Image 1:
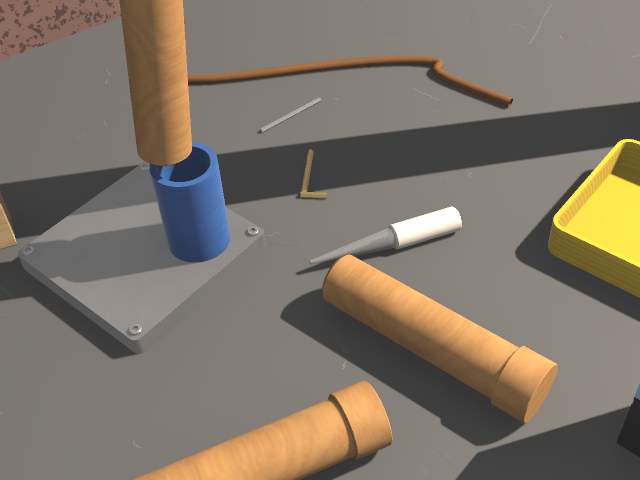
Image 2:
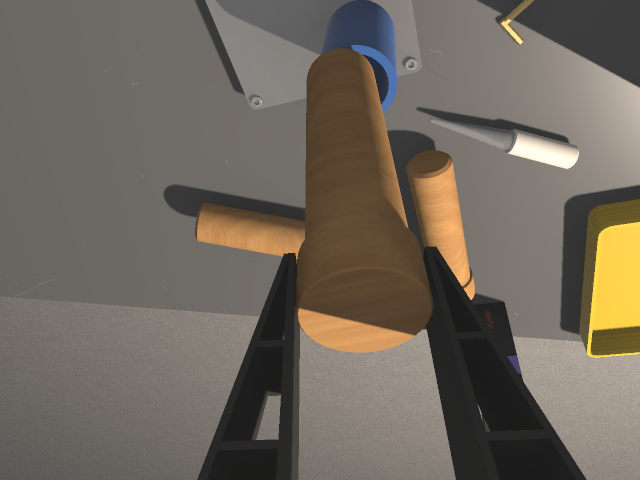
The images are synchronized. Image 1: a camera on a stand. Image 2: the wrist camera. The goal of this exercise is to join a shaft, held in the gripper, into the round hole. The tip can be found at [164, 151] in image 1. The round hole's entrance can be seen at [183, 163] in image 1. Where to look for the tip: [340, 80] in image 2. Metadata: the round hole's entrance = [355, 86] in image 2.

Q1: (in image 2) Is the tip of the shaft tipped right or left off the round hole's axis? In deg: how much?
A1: 6.2° left

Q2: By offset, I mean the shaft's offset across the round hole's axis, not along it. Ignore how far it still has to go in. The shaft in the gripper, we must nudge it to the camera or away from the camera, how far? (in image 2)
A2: Away from the camera, 6 mm.

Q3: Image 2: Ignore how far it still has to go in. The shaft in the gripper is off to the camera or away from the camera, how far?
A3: To the camera, 6 mm.

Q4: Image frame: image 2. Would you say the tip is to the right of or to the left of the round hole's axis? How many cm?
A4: 0.7 cm left

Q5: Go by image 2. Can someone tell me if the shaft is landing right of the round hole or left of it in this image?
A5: It's landing left of it.
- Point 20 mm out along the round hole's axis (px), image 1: [177, 134]
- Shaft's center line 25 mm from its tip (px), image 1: [161, 111]
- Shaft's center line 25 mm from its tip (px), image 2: [343, 109]
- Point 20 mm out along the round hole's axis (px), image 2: [353, 108]
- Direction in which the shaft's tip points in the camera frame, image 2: [-0.02, -0.69, 0.73]
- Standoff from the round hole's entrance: 0.7 cm
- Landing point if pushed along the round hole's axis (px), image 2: [341, 72]
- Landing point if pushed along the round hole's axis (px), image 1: [167, 162]

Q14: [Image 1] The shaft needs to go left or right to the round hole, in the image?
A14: Right

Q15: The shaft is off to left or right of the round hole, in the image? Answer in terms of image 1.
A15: Left
